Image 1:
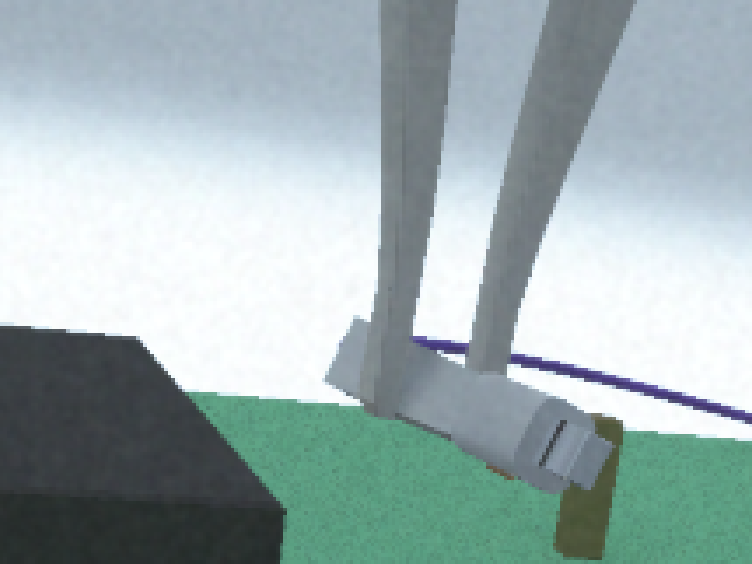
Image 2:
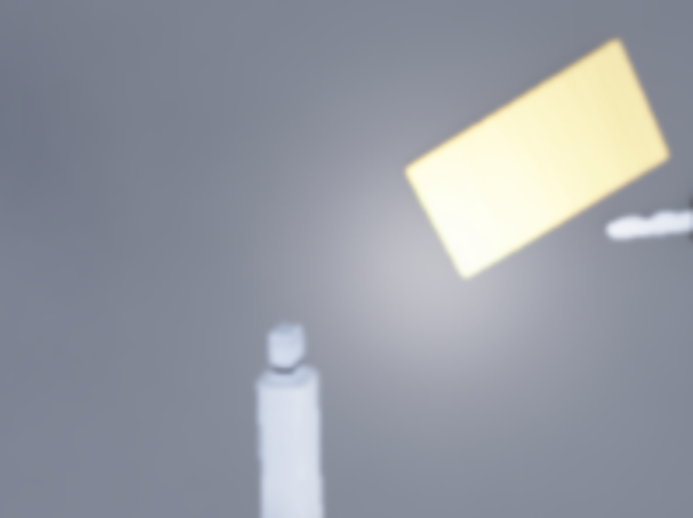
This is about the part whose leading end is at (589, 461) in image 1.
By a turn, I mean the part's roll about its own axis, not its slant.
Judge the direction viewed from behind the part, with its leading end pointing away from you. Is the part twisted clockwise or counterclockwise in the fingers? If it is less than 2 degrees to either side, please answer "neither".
counterclockwise
